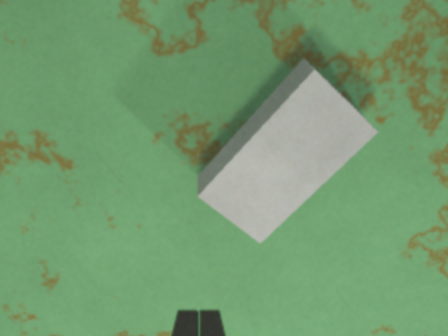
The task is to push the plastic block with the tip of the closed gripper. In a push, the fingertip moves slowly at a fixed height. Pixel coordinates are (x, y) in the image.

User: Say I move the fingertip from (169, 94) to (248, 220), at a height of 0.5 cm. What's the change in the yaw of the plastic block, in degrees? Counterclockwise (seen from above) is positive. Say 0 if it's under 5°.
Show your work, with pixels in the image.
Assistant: In the image, it goes mostly down.
The center of mass is at (280, 155). Projected to the push's height, it's at (278, 149).
The push's line passes left of the center of mass.
Pushing down, left of the center of mass, turns it counterclockwise.
Answer: 44
